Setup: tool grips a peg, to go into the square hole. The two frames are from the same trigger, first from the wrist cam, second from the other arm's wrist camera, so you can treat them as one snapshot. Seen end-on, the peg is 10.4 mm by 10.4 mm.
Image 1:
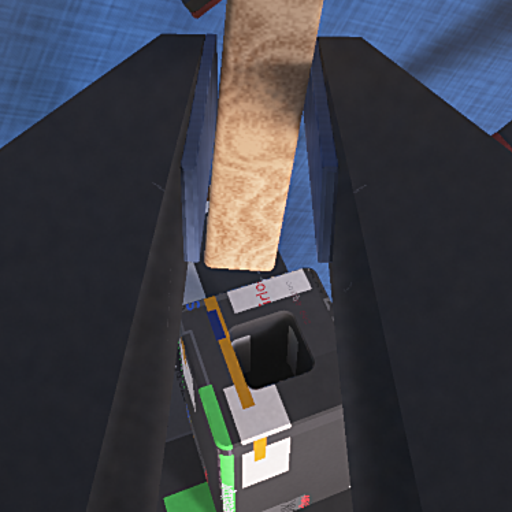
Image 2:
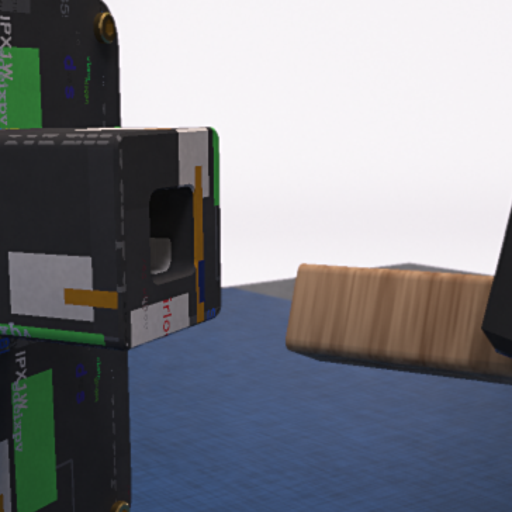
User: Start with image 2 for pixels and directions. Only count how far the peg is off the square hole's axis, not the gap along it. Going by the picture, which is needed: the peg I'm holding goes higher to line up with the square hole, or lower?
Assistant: higher
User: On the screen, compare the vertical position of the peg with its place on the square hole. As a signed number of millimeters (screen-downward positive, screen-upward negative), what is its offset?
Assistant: +9 mm
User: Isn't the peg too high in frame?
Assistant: No
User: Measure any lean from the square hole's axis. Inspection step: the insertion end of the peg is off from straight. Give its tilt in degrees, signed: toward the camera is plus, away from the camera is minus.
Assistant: -6°
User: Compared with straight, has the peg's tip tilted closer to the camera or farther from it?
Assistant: Farther from the camera.
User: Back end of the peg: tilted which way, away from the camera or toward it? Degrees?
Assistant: Toward the camera, 6°
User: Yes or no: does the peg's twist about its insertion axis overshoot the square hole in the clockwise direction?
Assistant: Yes
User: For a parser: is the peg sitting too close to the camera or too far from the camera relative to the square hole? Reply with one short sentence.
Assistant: It is too far from the camera.
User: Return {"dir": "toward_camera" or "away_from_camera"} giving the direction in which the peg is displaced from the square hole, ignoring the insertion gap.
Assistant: {"dir": "away_from_camera"}
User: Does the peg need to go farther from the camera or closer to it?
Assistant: Closer to the camera, by 3 mm.
